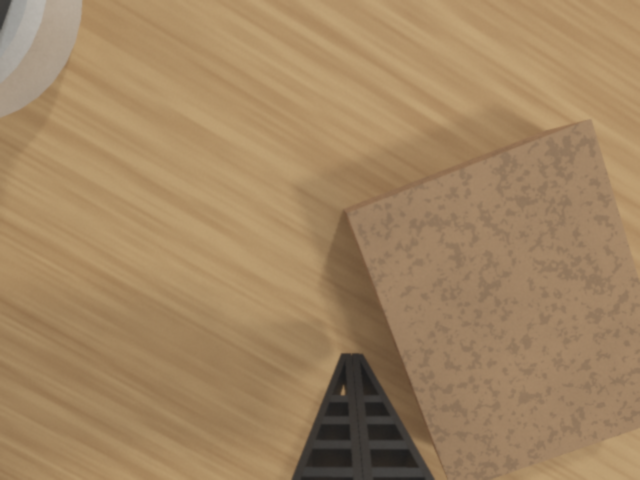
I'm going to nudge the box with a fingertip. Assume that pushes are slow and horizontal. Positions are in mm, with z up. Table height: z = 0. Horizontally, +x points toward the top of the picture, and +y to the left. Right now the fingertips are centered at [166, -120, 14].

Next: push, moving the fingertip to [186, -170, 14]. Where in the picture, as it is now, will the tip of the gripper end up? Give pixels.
[500, 307]

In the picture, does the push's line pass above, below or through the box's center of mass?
Through it

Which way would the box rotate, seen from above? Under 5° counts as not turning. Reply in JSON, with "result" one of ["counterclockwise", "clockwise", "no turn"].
{"result": "no turn"}
